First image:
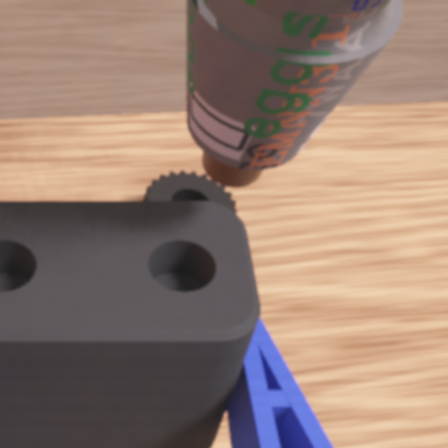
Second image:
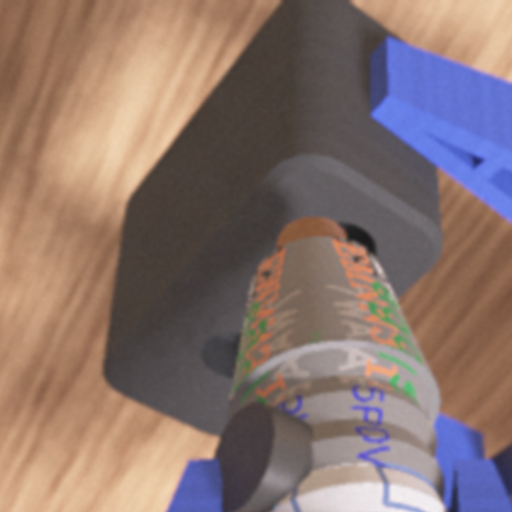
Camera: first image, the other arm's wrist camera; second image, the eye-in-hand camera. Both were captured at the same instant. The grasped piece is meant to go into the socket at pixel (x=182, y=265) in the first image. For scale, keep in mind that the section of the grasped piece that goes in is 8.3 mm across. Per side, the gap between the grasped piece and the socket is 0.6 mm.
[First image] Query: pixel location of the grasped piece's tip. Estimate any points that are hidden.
(231, 165)
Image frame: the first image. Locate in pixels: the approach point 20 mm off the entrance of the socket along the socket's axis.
(205, 151)
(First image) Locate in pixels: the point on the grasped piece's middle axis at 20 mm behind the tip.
(276, 37)
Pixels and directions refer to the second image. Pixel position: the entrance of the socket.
(340, 251)
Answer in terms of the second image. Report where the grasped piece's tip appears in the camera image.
(311, 242)
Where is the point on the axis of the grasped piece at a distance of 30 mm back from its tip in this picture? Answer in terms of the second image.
(338, 445)
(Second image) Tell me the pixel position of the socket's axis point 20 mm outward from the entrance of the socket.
(340, 367)
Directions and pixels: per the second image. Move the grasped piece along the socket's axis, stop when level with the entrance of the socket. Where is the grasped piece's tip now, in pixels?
(312, 186)
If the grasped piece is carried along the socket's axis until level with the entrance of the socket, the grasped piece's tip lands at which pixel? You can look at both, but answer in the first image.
(218, 218)
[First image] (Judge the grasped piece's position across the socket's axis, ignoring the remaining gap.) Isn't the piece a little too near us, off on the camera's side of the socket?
No
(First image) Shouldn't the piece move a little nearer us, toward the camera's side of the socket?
Yes
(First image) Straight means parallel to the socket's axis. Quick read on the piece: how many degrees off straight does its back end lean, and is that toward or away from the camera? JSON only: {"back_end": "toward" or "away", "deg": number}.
{"back_end": "toward", "deg": 4}
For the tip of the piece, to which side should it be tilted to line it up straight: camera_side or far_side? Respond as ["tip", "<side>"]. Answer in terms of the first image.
["tip", "camera_side"]
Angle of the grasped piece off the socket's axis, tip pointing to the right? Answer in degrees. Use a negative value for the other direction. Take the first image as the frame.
-4
